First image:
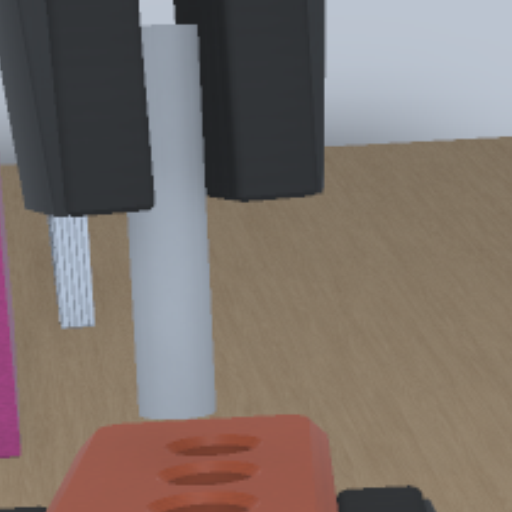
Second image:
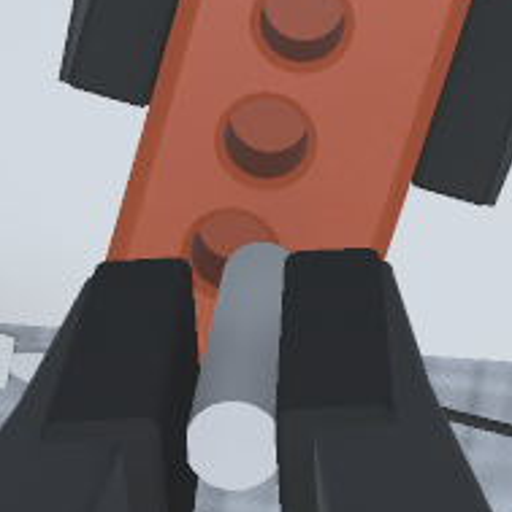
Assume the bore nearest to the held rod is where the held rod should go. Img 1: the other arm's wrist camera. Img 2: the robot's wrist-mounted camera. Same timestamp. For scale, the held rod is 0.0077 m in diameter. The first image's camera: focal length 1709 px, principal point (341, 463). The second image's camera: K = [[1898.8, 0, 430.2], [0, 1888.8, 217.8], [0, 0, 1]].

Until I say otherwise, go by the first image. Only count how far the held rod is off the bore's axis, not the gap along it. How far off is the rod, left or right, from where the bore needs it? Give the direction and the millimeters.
3.4 mm left
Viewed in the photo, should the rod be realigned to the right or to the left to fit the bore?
Right
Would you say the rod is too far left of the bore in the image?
Yes
